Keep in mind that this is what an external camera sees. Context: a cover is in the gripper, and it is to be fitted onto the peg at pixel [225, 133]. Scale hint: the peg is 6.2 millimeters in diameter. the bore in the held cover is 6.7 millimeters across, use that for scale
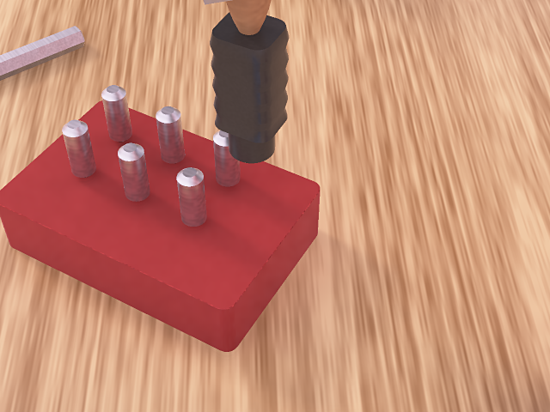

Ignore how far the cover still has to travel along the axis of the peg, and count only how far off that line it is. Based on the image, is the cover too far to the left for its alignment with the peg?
No
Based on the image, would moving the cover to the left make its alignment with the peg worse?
No
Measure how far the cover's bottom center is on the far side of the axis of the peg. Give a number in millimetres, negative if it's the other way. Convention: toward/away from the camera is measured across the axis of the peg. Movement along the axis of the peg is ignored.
-10.3
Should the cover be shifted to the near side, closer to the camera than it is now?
No
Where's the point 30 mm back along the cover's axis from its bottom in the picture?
(249, 40)
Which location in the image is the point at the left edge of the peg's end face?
(218, 133)
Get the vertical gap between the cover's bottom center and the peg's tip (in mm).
4.2 mm
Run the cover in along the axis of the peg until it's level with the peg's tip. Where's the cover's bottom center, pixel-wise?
(252, 161)
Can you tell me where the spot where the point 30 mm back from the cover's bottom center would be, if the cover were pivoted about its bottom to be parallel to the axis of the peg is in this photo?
(249, 40)
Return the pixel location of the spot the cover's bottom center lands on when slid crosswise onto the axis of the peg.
(224, 119)
